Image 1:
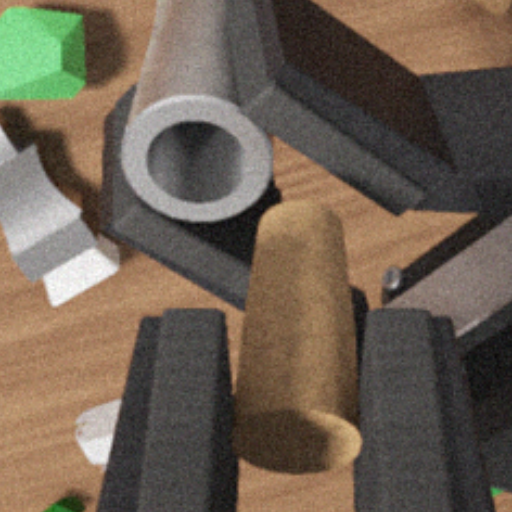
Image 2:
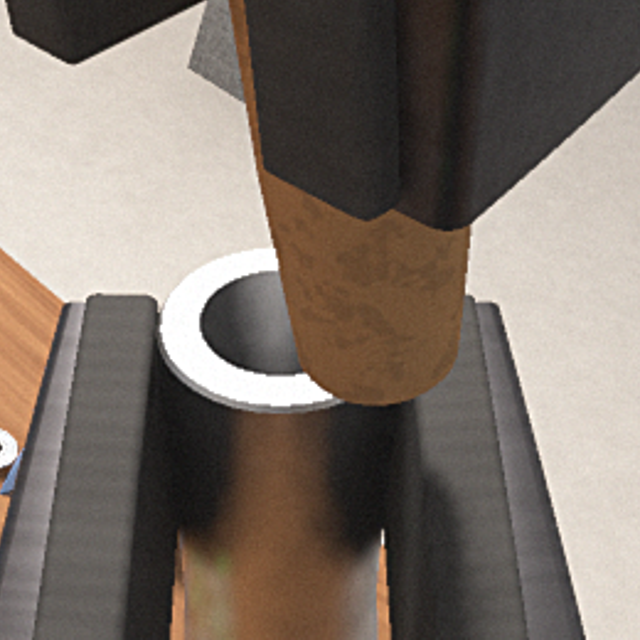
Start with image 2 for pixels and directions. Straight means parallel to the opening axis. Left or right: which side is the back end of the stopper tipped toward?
Left

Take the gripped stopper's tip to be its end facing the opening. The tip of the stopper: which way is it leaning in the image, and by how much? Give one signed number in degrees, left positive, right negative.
-6°

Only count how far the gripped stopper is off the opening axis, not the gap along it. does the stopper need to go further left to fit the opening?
yes

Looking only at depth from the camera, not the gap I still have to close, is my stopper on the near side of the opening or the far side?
It's on the near side.

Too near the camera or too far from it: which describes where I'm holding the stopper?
Too near the camera.

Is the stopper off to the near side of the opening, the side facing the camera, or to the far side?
near

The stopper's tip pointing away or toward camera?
away
